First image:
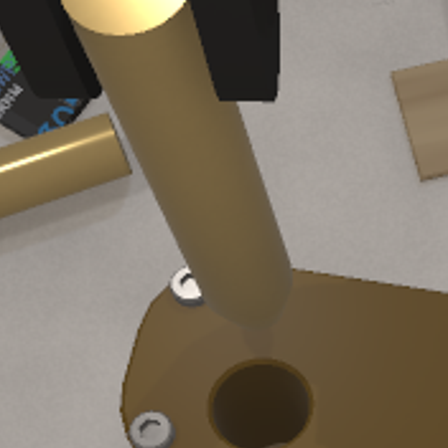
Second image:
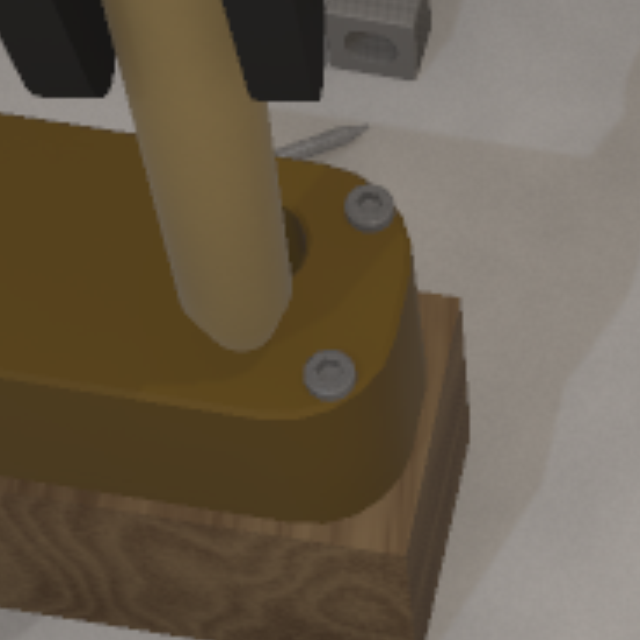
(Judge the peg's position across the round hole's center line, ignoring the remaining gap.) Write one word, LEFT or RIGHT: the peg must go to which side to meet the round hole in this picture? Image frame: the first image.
LEFT
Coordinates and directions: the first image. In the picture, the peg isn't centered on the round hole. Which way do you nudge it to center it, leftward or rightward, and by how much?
Leftward, 2.9 mm
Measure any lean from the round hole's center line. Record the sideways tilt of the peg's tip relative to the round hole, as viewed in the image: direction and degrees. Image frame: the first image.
Right, 3°
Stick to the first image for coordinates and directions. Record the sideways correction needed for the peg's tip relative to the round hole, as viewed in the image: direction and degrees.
Left, 3°
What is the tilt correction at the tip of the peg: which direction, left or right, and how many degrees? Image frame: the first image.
Left, 3°
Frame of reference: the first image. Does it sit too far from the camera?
Yes.
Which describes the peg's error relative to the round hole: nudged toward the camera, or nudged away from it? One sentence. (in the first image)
It's nudged away from the camera.
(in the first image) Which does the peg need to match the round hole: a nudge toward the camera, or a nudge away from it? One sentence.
It needs a nudge toward the camera.
